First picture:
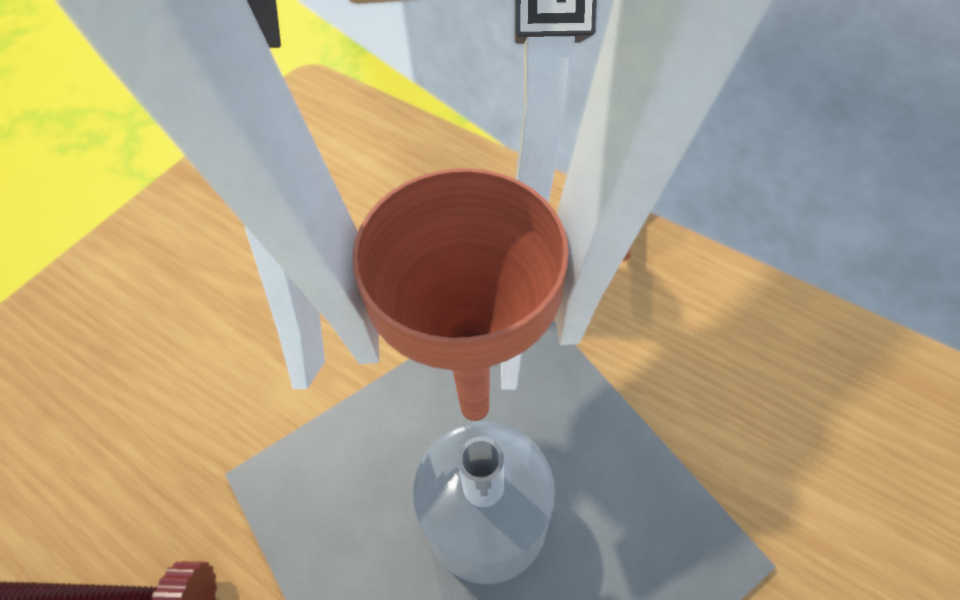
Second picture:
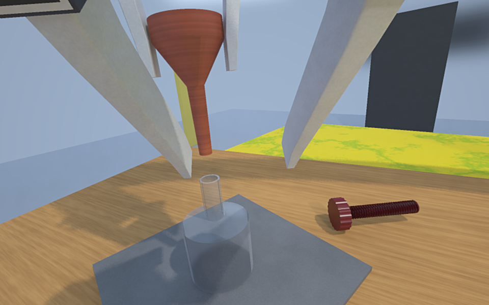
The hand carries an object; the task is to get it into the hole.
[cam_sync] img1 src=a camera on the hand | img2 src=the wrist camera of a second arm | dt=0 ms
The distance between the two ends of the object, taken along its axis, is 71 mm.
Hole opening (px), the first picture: [480, 458]
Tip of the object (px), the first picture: [474, 407]
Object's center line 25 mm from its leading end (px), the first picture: [471, 366]
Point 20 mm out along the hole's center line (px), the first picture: [478, 434]
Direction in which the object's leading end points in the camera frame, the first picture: [0.02, 0.53, 0.85]
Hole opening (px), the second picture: [209, 178]
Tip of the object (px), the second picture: [205, 153]
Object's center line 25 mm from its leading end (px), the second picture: [199, 112]
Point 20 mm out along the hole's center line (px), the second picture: [205, 150]
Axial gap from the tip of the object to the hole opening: 20.2 mm
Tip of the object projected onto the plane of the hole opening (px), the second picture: [210, 183]
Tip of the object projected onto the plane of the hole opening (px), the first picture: [477, 433]
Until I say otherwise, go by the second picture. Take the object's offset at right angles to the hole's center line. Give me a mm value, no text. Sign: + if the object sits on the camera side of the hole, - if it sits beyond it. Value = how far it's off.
7.6
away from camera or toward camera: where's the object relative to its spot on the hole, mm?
toward camera, 7.6 mm
